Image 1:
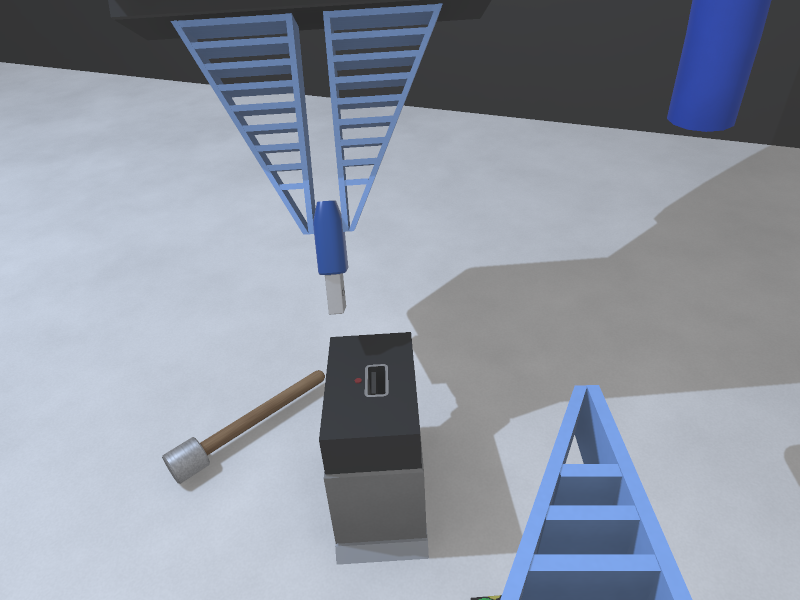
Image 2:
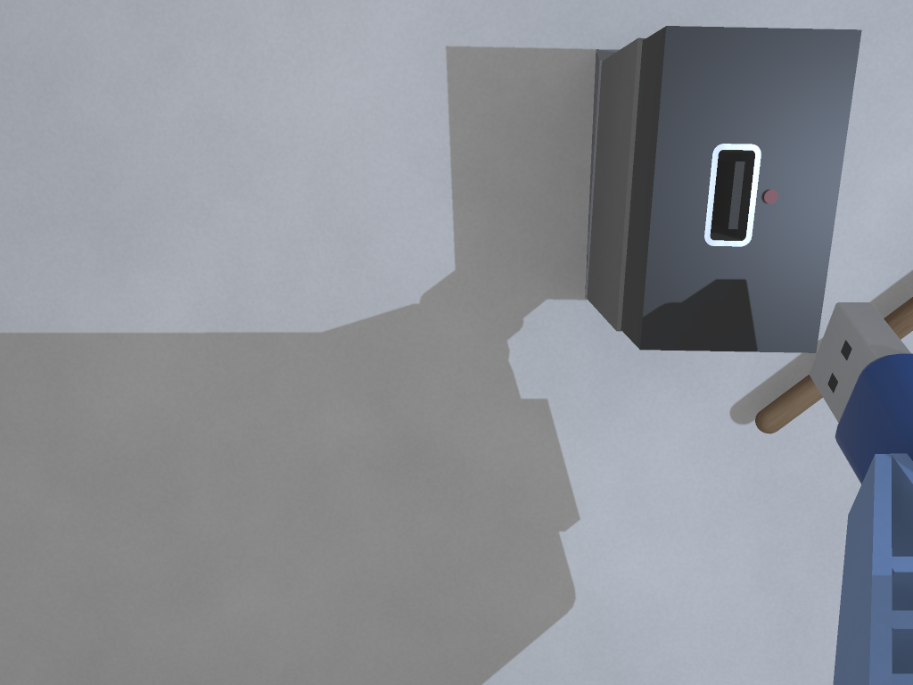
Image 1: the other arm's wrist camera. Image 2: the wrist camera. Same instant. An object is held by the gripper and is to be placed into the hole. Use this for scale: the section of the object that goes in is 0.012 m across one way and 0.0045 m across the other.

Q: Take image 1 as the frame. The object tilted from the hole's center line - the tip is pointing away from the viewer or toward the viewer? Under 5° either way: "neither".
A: Toward

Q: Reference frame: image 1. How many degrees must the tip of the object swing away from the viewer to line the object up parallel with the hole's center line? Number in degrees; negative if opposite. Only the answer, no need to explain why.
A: +24

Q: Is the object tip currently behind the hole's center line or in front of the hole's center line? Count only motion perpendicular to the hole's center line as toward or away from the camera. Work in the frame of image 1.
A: Behind
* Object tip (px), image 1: [337, 310]
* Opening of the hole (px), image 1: [376, 380]
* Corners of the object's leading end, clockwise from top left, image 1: [332, 308], [346, 306], [343, 313], [328, 315]
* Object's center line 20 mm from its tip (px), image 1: [331, 245]
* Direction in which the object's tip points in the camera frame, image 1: [0.08, 0.98, 0.16]
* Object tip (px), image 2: [838, 339]
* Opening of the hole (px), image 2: [732, 195]
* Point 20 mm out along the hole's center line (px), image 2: [794, 204]
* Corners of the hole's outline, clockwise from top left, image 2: [718, 149], [755, 150], [745, 240], [709, 240]
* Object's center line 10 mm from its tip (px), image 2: [873, 389]
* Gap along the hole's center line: 13.7 mm
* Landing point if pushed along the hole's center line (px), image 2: [792, 317]
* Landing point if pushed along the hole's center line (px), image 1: [342, 346]

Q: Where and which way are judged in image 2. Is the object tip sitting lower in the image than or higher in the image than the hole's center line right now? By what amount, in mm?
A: 13.6 mm lower

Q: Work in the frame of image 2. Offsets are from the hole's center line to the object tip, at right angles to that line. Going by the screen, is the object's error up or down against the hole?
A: The error is down on the screen.
